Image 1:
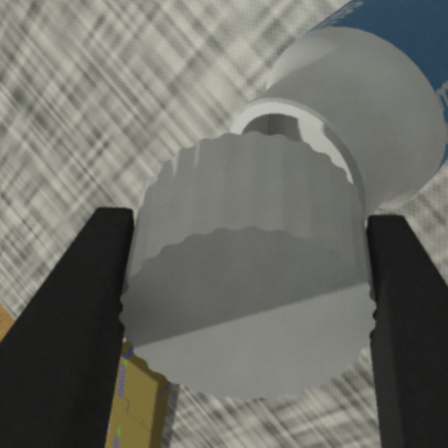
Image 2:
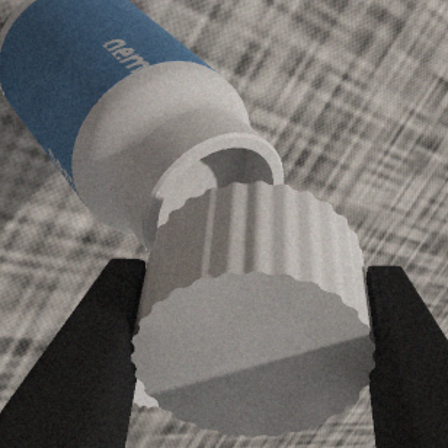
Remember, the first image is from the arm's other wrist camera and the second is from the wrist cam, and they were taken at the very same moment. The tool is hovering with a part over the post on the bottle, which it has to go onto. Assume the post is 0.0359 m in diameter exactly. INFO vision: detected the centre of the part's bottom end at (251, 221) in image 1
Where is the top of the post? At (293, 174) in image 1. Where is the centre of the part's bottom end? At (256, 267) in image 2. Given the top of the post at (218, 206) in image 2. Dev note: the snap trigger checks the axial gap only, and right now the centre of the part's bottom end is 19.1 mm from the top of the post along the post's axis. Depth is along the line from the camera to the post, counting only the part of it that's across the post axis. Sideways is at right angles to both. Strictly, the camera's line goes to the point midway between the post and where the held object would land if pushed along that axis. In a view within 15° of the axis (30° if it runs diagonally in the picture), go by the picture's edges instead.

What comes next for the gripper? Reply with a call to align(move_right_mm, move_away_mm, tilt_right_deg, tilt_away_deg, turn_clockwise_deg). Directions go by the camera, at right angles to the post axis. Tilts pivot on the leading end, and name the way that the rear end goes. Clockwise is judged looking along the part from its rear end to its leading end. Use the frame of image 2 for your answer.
align(3.0, -0.5, 28, 20, 0)

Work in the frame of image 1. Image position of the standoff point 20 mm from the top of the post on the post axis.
(238, 226)

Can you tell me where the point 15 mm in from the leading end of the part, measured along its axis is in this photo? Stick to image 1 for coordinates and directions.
(249, 278)

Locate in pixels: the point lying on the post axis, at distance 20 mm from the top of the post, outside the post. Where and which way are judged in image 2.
(268, 258)

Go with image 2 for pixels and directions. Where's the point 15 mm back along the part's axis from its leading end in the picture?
(254, 321)

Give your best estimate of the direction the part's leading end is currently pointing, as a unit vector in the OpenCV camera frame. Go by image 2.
[0.00, -0.57, 0.82]

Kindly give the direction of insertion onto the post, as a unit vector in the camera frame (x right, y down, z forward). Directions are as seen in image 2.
[-0.56, -0.49, 0.67]

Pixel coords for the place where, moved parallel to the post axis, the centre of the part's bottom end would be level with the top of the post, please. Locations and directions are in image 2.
(209, 216)

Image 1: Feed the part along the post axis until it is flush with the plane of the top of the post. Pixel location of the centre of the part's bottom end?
(303, 171)
